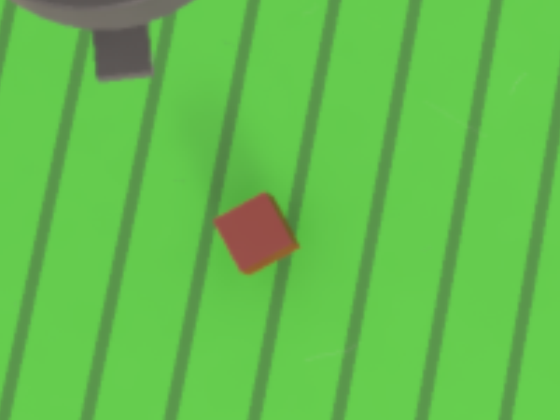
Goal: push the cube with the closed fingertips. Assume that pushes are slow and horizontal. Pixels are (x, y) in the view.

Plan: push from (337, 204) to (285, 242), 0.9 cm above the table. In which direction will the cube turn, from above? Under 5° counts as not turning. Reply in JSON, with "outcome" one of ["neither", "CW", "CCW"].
{"outcome": "CW"}

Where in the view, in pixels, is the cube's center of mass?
(257, 233)

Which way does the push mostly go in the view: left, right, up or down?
left
